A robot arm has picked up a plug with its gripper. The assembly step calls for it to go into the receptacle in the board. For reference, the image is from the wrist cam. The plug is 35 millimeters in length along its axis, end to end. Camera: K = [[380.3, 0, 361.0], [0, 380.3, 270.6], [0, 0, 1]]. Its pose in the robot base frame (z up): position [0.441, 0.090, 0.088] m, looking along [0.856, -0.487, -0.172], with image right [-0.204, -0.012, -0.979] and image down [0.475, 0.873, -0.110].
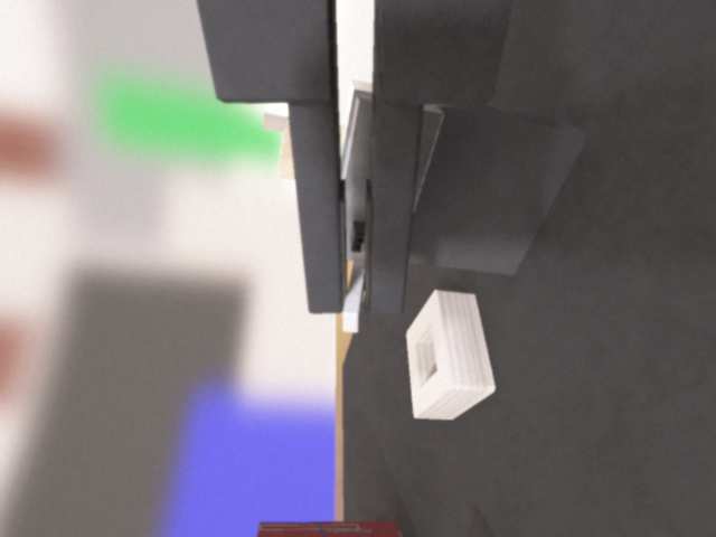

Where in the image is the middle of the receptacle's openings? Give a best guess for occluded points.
(359, 243)
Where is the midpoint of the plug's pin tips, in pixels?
(363, 247)
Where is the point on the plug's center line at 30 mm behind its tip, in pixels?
(352, 310)
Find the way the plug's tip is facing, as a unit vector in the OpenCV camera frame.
[0.09, -0.58, 0.81]
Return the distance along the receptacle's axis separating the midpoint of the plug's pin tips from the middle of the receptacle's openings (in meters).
0.0053 m
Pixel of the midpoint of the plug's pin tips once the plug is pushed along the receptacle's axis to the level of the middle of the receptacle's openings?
(362, 238)
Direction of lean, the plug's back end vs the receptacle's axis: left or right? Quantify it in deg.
Left, 9°
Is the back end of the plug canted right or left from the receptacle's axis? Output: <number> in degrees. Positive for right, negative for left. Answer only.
-9
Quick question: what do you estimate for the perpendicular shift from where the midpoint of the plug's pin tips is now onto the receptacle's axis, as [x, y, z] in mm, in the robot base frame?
[2.0, 0.9, 0.4]
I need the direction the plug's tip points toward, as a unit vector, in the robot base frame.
[0.40, -0.90, -0.17]
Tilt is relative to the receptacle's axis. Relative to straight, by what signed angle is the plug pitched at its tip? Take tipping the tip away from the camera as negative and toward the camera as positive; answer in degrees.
-3°
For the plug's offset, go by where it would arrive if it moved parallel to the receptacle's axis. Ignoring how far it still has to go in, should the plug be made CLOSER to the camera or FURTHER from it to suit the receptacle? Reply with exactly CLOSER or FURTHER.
FURTHER
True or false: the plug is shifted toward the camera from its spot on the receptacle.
True
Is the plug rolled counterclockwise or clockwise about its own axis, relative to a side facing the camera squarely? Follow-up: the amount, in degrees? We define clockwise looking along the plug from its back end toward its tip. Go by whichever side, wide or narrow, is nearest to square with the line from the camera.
Hard to tell from this view: probably between 12° clockwise and 20° counterclockwise. A closer look or another angle would help.
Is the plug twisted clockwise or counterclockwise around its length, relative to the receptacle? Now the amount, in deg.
Hard to tell from this view: somewhere between 8° clockwise and 23° counterclockwise. A closer look or another angle would help.
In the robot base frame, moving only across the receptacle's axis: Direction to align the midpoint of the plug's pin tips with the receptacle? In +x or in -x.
+x
